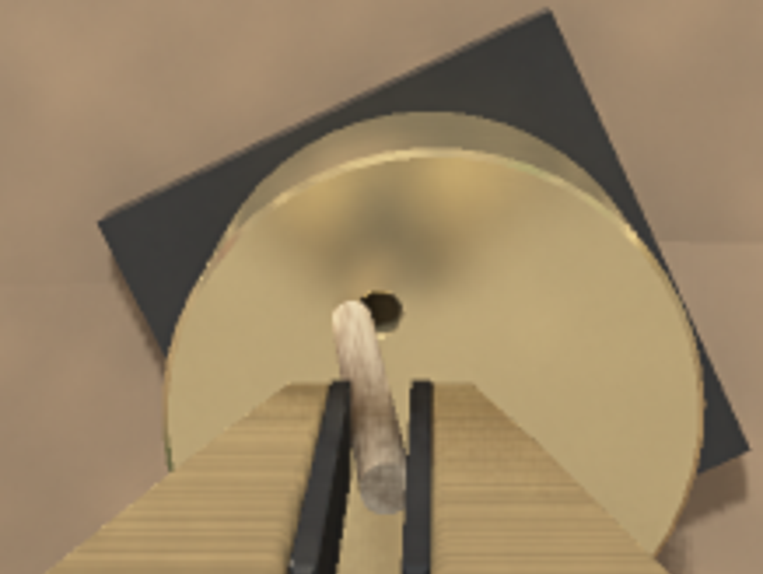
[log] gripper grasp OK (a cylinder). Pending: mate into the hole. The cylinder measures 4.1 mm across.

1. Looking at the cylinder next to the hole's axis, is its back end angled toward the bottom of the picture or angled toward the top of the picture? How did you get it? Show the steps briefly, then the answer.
Tip at [351, 320]
30 mm back along its center line: [374, 426]
If it were straight, that would be at [340, 415]
The difference has a component of 12.0 px toward the bottom of the picture
At about 11.69 px/mm, that's 12.0 / 11.69 = 1.0 mm
Its back end leans asin(1.0 / 30) = 2° that way, so its tip points toward the top of the picture
Answer: down
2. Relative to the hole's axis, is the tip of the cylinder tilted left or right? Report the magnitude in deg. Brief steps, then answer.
Tip at [351, 320]
30 mm back along its center line: [374, 426]
If it were straight, that would be at [340, 415]
The difference has a component of 33.7 px right
At about 12.12 px/mm, that's 33.7 / 12.12 = 2.8 mm
Its back end leans asin(2.8 / 30) = 5° that way, so its tip points left
Answer: left, 5°
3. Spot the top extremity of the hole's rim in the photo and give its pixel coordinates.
[378, 292]
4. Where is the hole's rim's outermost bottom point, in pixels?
[379, 335]
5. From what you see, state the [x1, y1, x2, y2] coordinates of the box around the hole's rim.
[356, 292, 401, 335]
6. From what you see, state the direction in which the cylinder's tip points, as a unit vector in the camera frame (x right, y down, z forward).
[-0.11, -0.17, 0.98]
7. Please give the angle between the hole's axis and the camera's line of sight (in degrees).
15°
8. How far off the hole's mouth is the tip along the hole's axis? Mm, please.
Hard to tell from nearly end-on: roughly 0 to 9 mm. A side view would help.
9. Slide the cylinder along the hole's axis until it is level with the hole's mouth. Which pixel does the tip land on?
[351, 319]
